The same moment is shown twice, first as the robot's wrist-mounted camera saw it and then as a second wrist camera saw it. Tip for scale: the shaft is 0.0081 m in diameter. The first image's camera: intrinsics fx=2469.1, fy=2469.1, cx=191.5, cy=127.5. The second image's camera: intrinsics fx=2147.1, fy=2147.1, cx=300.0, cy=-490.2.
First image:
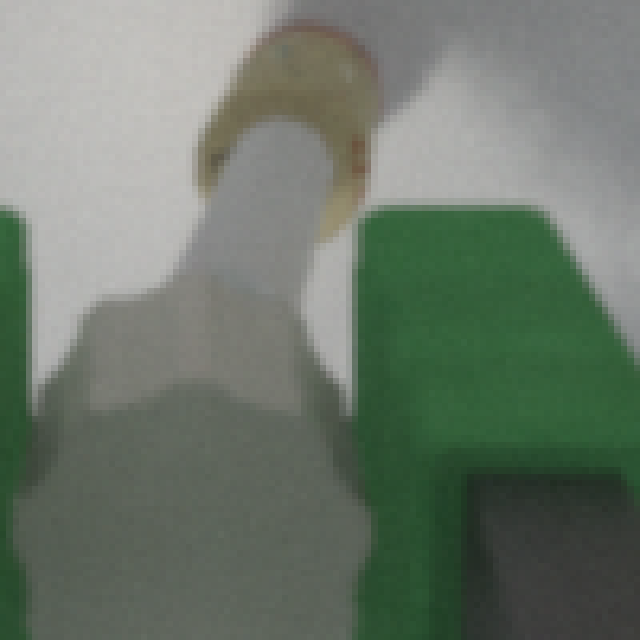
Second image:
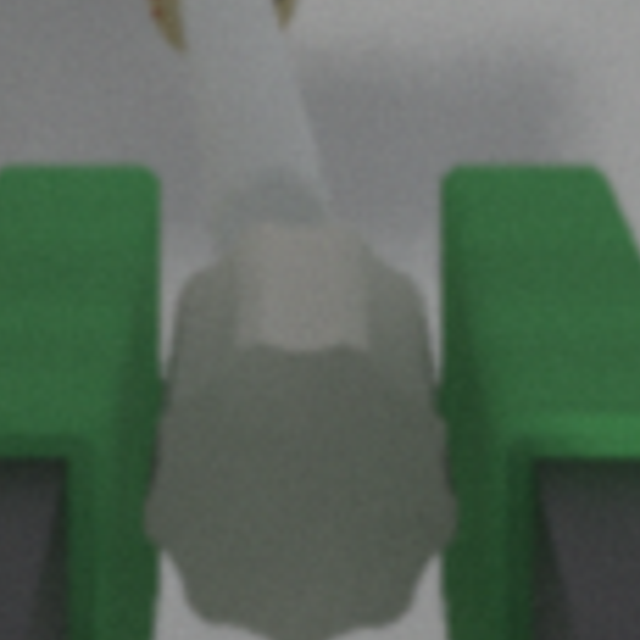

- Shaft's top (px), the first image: [221, 337]
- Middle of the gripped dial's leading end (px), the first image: [191, 421]
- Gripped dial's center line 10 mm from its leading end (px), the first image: [191, 490]
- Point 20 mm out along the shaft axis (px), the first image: [186, 434]
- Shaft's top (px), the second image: [275, 231]
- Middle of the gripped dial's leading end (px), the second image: [300, 351]
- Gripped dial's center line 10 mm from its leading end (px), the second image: [300, 426]
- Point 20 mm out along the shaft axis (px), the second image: [305, 368]
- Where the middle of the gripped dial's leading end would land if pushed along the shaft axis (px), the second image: [274, 231]
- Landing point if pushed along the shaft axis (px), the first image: [221, 337]
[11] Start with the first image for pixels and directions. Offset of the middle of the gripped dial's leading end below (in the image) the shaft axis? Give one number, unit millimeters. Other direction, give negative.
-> 0
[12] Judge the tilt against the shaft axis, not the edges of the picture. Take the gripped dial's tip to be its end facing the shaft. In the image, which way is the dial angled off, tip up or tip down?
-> Tip up
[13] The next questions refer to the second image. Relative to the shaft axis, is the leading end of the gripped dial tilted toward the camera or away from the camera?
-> Away
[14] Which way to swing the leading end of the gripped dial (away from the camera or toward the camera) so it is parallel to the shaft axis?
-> Toward
